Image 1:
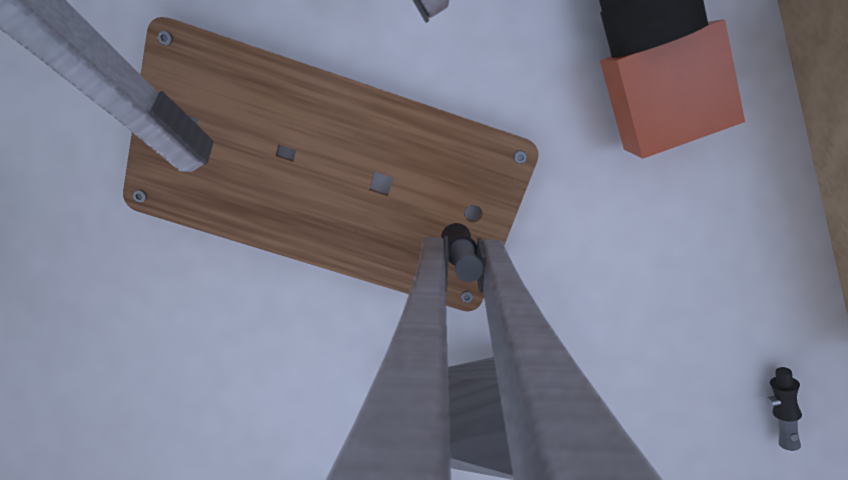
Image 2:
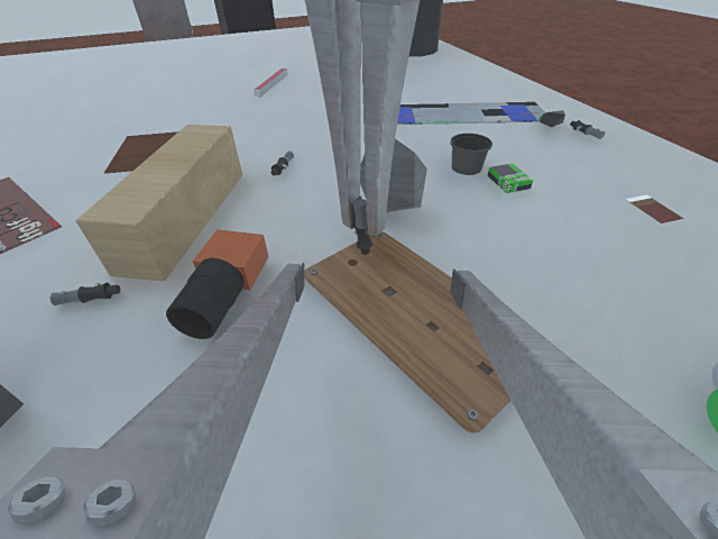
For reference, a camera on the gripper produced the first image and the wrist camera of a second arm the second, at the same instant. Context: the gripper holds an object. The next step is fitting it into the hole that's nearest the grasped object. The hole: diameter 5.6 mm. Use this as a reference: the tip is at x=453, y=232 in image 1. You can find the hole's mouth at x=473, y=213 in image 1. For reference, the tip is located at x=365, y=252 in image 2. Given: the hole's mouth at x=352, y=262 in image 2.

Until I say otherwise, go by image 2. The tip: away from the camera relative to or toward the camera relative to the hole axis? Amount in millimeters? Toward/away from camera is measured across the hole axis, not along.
Toward, 0.2 mm

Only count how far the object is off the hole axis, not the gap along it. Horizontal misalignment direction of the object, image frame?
right

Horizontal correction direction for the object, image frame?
left

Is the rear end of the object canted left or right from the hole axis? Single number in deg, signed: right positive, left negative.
-5

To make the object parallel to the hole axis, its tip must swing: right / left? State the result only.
Left

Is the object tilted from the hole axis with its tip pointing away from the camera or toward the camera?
Toward
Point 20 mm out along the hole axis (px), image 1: x=477, y=233
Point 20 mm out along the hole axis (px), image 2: x=351, y=234
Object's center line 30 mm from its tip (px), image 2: x=359, y=204
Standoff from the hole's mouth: 7.7 mm
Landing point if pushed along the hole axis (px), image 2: x=365, y=262
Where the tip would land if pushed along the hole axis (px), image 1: x=453, y=225
